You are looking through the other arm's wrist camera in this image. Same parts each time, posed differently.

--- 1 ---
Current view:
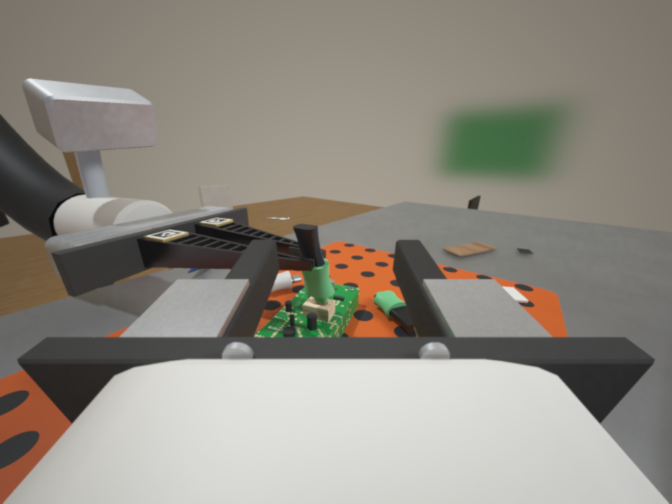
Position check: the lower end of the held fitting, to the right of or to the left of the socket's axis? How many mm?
Right, 1.5 mm
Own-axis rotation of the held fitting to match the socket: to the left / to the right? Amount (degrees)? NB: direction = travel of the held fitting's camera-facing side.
Right, 19.6°
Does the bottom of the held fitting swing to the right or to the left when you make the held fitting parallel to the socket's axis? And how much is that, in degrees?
Left, 10.2°
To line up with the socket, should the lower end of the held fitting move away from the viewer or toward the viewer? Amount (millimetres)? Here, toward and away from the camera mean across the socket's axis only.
Away, 11.7 mm

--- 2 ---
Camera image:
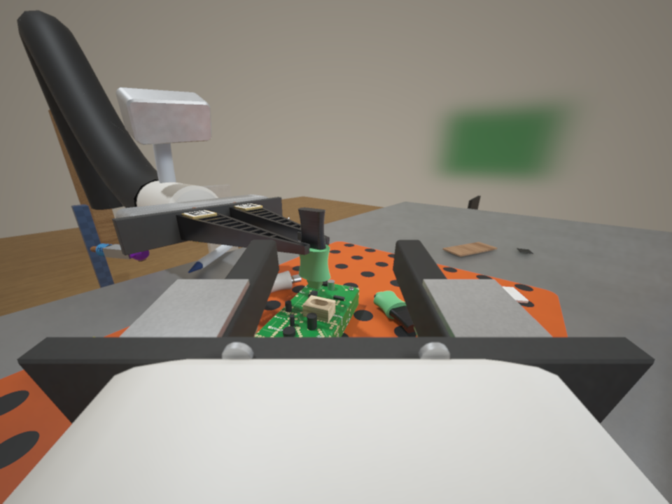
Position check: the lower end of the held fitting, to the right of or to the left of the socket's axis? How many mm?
Left, 2.8 mm
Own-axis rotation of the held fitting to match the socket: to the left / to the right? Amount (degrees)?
Right, 7.8°
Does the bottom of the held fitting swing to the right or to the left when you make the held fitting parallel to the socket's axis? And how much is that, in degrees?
Left, 1.5°
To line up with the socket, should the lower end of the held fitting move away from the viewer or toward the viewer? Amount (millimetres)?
Away, 5.8 mm

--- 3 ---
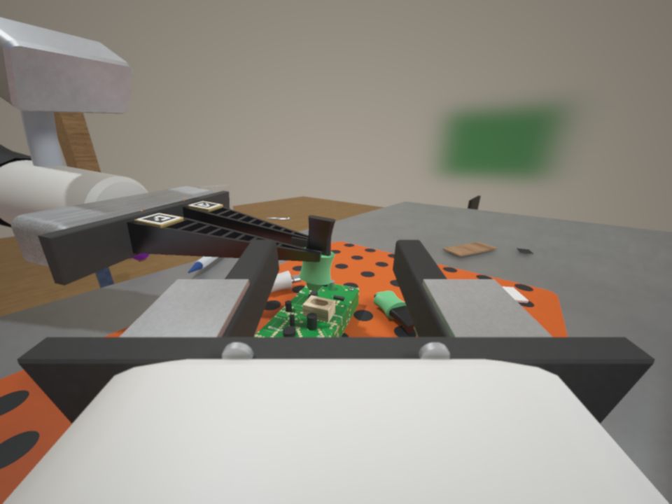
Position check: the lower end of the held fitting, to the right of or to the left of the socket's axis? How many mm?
Left, 3.7 mm
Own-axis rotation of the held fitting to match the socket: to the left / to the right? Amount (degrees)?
Left, 11.2°
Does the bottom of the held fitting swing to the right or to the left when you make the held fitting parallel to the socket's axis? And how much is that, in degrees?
Right, 6.5°
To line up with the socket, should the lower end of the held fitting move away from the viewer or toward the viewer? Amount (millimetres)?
Toward, 2.1 mm

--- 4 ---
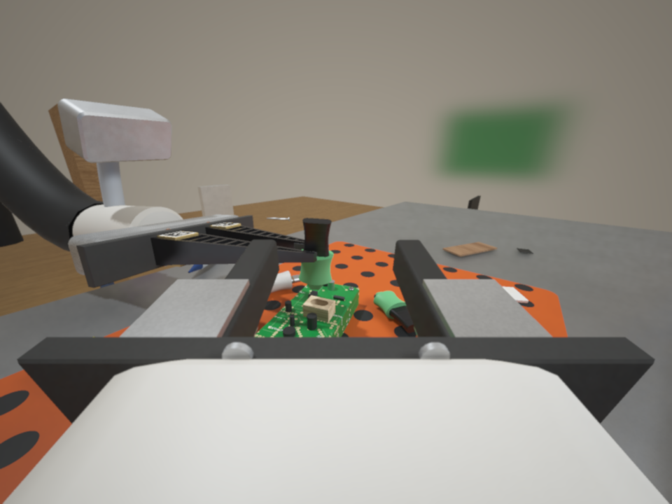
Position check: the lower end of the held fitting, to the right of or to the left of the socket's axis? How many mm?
Left, 2.8 mm
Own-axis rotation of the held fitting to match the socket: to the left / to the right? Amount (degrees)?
Left, 20.9°
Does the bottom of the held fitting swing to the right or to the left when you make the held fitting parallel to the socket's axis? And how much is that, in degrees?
Right, 2.1°
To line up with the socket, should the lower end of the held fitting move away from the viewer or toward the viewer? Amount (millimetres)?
Toward, 3.2 mm

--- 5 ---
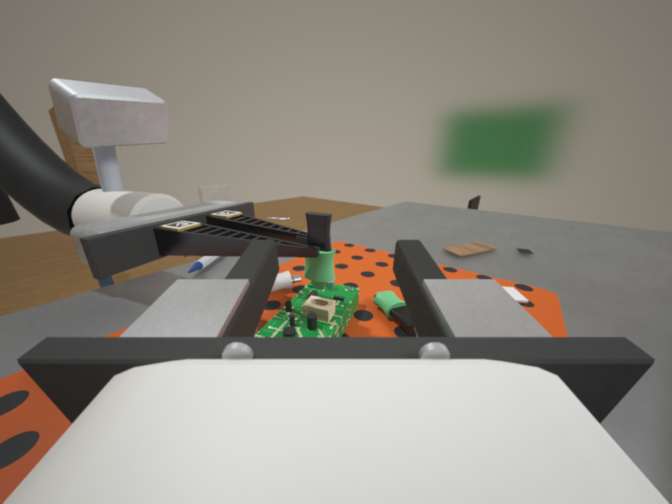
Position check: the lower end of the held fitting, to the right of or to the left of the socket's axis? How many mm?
0.0 mm
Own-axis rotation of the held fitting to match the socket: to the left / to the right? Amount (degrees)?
0.0°
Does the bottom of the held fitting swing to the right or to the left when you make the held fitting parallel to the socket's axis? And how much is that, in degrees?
0.0°
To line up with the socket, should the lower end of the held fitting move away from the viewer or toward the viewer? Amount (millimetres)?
0.0 mm

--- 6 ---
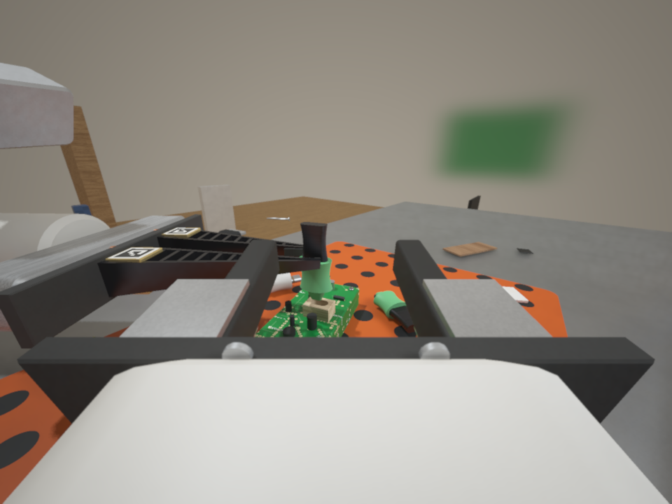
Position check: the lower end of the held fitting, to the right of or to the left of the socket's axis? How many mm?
Left, 1.9 mm
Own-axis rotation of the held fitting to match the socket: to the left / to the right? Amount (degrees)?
Right, 0.6°
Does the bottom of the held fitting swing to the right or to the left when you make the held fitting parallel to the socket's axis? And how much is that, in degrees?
Left, 1.3°
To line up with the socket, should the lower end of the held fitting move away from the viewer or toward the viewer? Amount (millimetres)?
Away, 4.9 mm

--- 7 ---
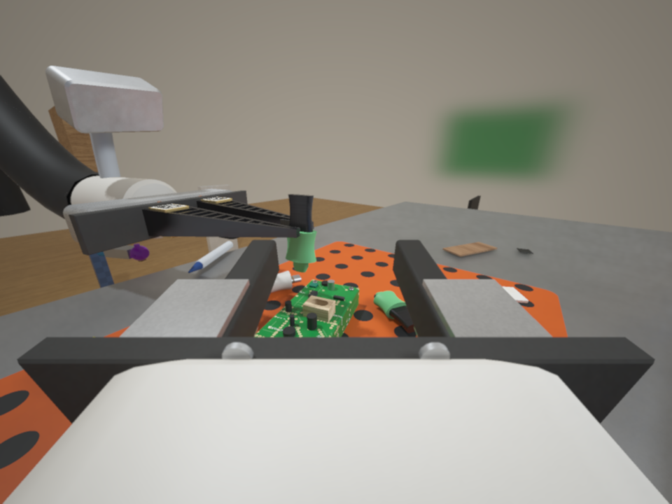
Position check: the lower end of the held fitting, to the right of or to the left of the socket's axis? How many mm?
Left, 12.1 mm
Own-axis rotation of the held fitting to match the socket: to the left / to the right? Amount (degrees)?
Right, 1.8°
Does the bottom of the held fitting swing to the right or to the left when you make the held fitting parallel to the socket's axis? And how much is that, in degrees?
Right, 1.9°
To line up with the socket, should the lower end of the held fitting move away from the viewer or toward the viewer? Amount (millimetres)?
Toward, 6.3 mm

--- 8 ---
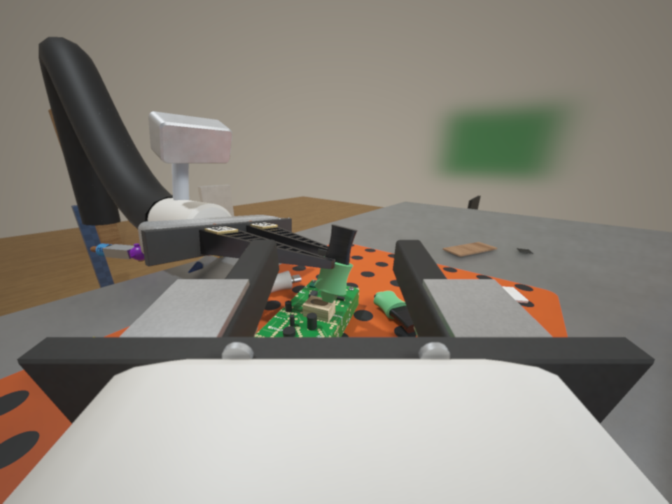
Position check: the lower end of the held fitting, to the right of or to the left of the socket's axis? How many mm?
Right, 5.4 mm
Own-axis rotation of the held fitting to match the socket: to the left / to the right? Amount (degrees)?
Left, 6.8°
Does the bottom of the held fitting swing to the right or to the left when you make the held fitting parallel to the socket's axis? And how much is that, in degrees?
Right, 12.2°
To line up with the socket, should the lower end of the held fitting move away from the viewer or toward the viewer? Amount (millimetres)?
Away, 4.1 mm
